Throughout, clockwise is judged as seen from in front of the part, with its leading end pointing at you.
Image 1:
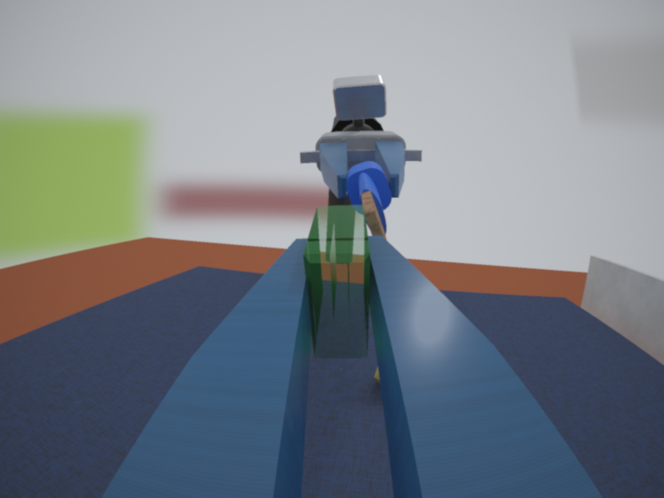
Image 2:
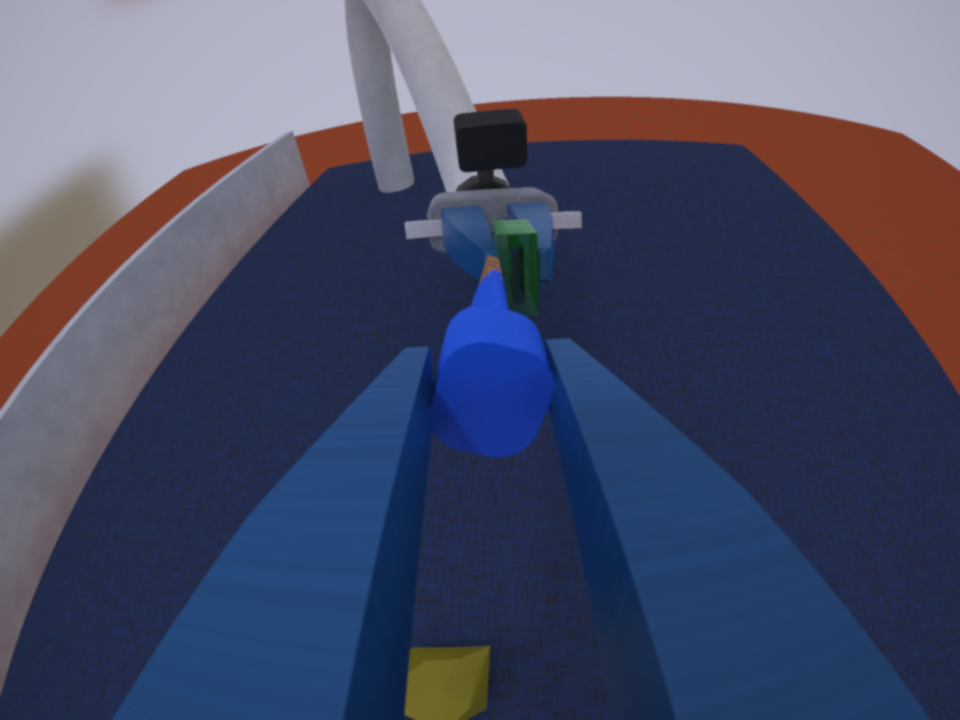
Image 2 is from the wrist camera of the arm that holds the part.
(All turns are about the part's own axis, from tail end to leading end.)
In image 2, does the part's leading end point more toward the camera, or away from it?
Away
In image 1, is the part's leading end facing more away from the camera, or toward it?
Toward
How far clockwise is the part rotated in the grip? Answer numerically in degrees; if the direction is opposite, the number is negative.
-19
